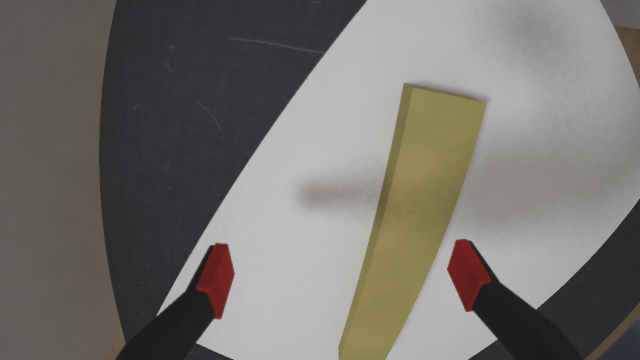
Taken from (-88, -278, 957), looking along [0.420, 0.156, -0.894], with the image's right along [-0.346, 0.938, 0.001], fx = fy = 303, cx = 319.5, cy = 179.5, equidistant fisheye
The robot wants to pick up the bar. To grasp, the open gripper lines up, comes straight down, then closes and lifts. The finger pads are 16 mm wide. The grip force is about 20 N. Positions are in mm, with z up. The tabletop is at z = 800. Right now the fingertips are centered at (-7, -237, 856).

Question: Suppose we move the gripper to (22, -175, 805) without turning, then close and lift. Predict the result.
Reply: It's held firmly, and lifts cleanly.
